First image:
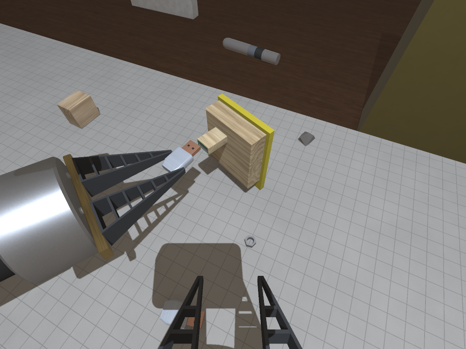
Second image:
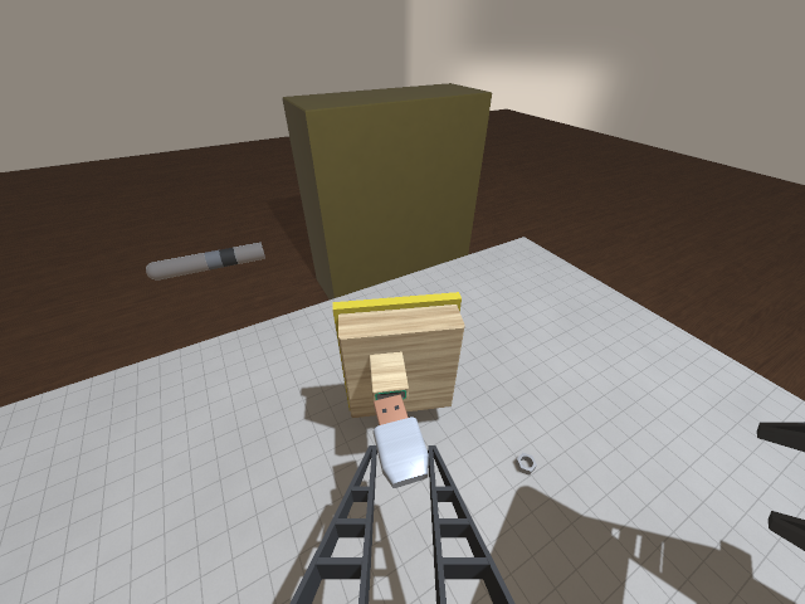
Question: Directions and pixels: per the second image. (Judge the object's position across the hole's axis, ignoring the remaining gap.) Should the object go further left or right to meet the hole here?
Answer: right
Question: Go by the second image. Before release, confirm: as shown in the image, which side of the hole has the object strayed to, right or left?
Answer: Left
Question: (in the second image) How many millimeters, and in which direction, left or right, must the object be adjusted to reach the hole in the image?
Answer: 2 mm, right
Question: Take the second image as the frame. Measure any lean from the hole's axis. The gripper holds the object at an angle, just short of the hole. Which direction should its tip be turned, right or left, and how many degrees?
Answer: Right, 8.3 degrees
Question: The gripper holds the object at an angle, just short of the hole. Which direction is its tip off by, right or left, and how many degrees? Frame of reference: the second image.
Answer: Left, 8.3 degrees
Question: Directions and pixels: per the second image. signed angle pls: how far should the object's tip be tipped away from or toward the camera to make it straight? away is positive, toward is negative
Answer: +5.3°
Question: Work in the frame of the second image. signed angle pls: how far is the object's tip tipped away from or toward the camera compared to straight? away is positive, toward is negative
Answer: -5.3°
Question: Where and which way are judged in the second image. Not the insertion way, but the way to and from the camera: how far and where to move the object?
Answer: 6 mm farther from the camera
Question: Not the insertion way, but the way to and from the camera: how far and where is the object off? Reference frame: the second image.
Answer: 6 mm too close to the camera
